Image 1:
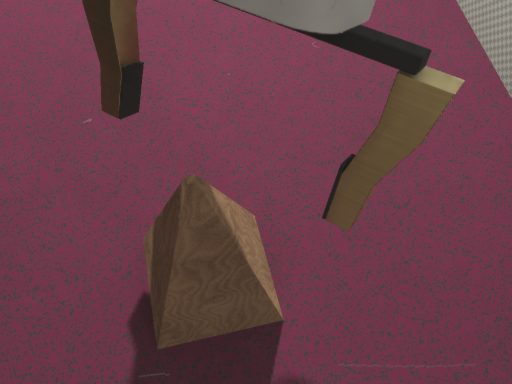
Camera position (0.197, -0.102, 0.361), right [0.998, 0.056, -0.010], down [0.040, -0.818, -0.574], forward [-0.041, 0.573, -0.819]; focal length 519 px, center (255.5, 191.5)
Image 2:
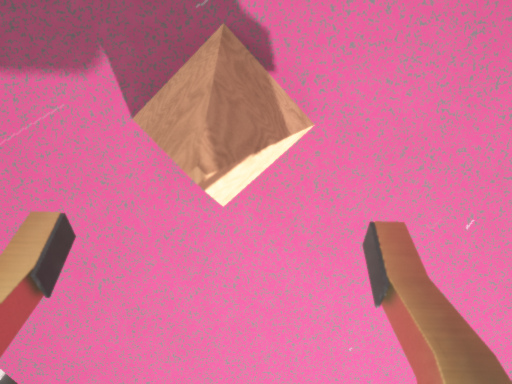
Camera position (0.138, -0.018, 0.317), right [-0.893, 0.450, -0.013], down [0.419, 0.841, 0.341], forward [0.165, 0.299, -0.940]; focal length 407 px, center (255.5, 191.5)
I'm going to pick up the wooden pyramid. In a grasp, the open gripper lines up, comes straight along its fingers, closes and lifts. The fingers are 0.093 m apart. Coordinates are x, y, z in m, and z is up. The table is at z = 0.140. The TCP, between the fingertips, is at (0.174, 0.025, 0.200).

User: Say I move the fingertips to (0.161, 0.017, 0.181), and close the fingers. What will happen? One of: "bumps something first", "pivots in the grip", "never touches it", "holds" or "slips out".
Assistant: slips out

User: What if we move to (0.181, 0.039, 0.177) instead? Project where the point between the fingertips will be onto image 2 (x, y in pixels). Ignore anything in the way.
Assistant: (226, 241)

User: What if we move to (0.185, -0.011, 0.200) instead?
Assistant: (128, 143)

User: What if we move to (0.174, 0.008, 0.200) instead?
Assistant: (192, 185)

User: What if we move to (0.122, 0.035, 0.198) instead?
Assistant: (385, 185)
